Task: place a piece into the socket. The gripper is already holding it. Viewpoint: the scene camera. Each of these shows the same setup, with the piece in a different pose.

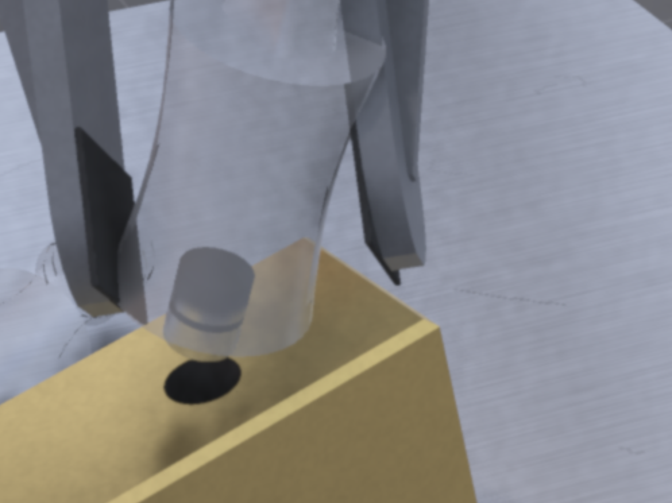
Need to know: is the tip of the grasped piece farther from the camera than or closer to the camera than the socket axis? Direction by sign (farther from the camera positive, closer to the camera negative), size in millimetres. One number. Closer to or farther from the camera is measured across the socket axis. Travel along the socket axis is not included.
-1

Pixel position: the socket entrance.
(202, 379)

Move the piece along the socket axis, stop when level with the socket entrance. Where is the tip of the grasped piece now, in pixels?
(211, 383)

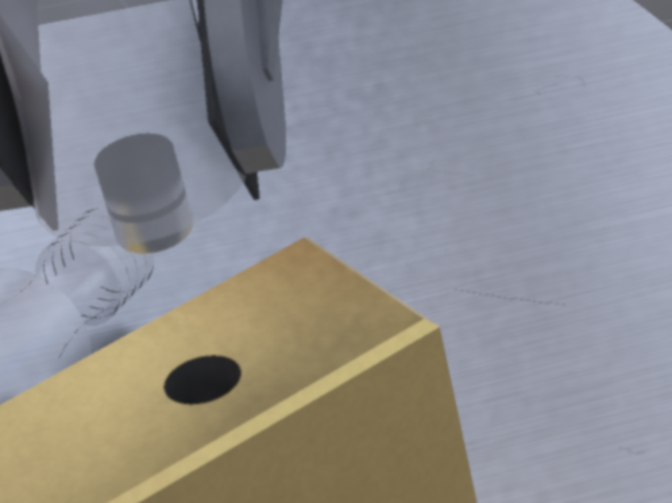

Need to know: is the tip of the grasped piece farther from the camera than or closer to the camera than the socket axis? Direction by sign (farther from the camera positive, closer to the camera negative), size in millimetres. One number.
-6

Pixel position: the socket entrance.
(202, 379)

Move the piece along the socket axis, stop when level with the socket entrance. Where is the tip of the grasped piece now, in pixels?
(207, 415)

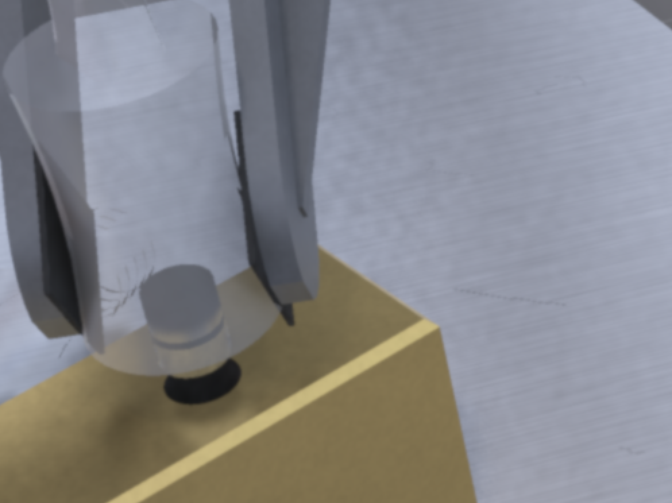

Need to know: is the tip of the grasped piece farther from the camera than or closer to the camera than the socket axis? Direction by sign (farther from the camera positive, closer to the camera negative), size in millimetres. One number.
0

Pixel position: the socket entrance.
(202, 379)

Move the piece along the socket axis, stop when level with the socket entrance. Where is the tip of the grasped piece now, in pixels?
(202, 379)
